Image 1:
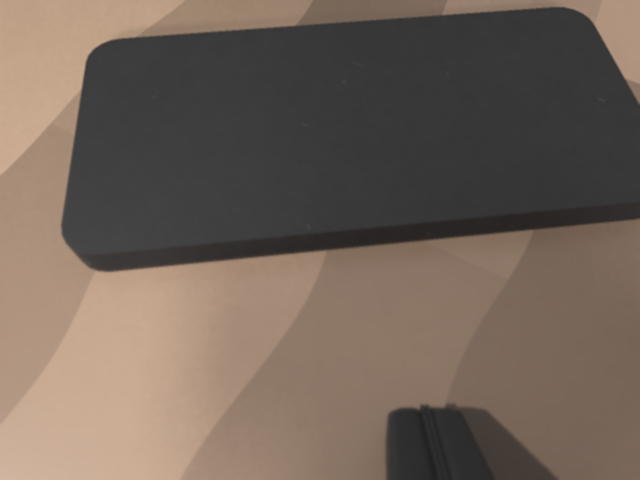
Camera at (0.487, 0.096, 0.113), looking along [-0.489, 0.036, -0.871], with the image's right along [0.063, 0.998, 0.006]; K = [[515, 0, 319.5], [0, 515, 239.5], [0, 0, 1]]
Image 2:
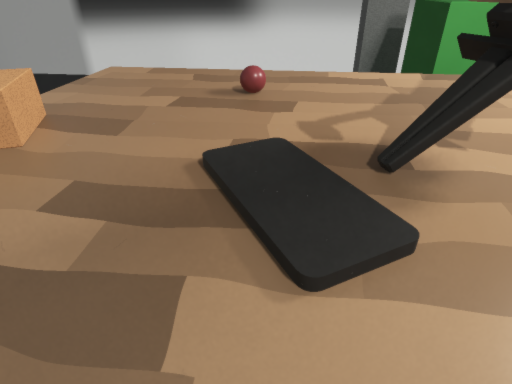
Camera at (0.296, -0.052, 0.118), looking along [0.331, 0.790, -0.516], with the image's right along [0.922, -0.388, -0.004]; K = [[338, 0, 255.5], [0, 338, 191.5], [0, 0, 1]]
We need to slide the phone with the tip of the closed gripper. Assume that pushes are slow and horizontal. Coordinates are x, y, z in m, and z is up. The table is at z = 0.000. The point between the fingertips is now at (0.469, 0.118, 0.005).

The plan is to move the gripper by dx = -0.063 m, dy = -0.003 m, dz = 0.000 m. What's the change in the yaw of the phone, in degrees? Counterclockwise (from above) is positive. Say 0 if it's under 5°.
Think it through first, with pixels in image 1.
The push goes from (422, 423) to (373, 171).
In image 1, it goes mostly up.
The center of mass is at (360, 122).
The push's line passes through the center of mass.
Pushing up, through the center of mass, slides it with almost no turn.
Answer: 0
